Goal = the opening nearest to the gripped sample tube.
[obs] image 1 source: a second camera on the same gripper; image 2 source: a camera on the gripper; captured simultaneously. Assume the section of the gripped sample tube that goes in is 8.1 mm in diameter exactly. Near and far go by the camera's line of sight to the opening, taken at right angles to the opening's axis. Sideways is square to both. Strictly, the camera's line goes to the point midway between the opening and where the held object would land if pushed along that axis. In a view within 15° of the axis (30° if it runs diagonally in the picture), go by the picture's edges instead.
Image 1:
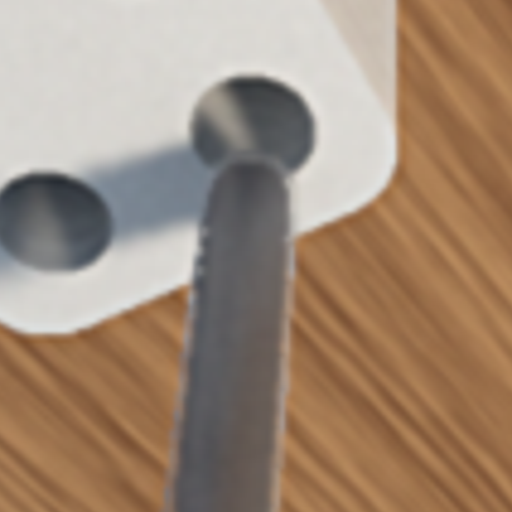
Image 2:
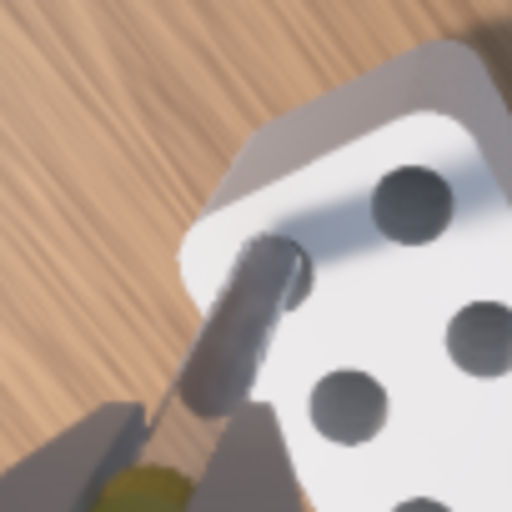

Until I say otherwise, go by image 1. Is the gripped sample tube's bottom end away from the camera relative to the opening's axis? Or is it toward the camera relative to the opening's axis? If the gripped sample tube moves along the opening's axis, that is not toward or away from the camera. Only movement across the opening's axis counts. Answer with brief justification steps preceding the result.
Image 1: tip at (251, 186), opening at (253, 131)
Image 2: tip at (269, 259), opening at (273, 275)
Let g be the gap along the axis, d the offset away from image 1's camera, and s the offset to the right in image 1
s ≈ 0.3 mm
In image 1 it looks 4.6 mm out along the axis: 0.54 g + 0.84 d = 4.6
In image 2 it looks -1.7 mm out along the axis: 0.37 g - 0.89 d + 0.26 s = -1.7
Solving: g = 3.3 mm, d = 3.4 mm
Final answer: Away
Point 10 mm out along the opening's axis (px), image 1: (246, 199)
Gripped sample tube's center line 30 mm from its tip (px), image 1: (229, 416)
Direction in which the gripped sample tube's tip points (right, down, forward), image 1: [0.00, -0.72, 0.69]
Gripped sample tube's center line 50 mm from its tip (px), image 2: (191, 432)
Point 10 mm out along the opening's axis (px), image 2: (261, 303)
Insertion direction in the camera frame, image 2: [0.01, -0.18, 0.98]
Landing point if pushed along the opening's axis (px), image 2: (273, 251)
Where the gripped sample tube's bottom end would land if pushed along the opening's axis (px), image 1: (253, 165)
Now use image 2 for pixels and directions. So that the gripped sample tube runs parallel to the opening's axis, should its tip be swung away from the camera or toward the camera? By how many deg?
0 degrees
